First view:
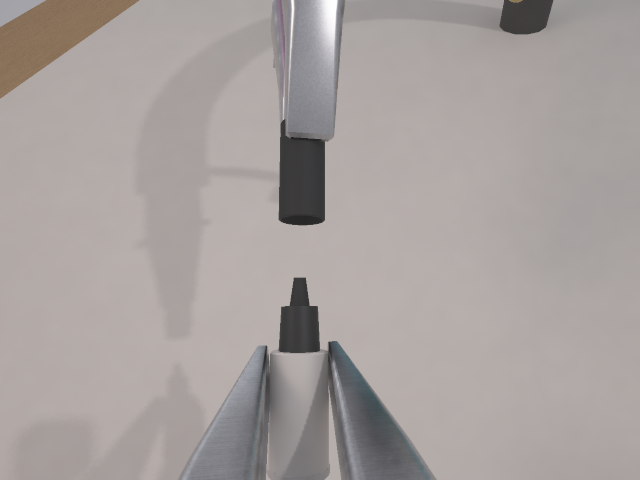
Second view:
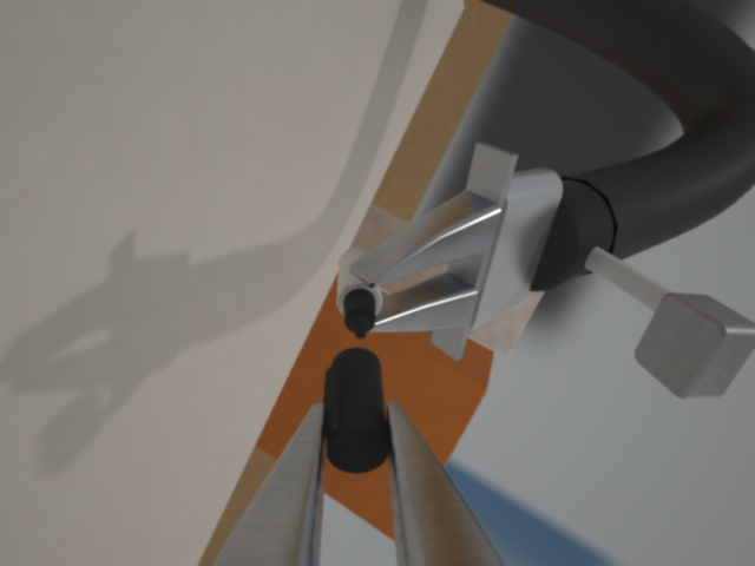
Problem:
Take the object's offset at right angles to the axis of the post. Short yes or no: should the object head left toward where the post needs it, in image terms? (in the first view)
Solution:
Yes
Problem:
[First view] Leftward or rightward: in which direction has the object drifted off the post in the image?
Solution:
Rightward
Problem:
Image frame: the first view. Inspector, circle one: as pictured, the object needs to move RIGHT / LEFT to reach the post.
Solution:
Left
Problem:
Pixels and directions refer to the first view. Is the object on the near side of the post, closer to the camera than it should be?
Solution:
No
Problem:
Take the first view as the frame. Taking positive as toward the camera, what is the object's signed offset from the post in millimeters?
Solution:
-2.0 mm
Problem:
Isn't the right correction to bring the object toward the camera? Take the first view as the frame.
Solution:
Yes
